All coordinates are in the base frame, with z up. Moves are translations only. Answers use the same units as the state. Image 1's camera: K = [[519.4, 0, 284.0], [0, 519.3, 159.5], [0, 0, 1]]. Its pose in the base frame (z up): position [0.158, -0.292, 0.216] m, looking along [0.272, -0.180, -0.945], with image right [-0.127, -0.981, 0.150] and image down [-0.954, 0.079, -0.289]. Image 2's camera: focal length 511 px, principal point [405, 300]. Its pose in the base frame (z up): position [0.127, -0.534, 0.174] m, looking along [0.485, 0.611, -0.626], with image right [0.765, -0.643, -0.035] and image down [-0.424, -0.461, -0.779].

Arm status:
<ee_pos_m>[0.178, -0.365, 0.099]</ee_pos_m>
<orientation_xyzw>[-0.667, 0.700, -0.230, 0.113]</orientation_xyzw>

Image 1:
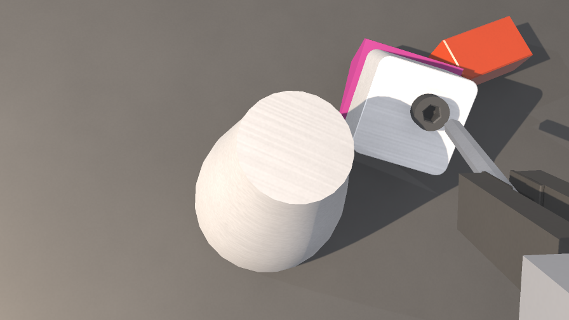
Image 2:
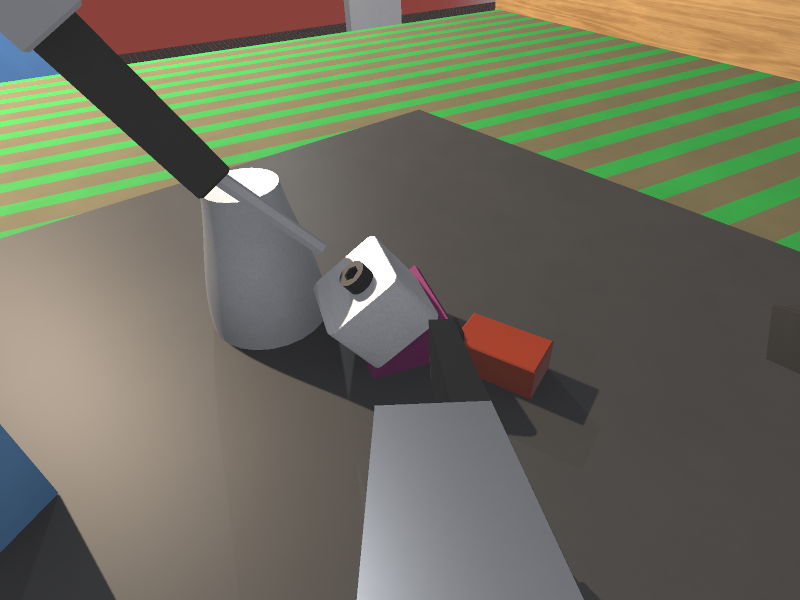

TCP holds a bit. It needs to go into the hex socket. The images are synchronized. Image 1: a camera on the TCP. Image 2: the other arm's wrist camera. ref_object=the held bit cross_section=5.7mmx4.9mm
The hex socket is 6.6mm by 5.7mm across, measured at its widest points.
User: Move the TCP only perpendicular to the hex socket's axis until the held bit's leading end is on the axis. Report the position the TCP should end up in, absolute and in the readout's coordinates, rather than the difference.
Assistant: [0.178, -0.363, 0.099]
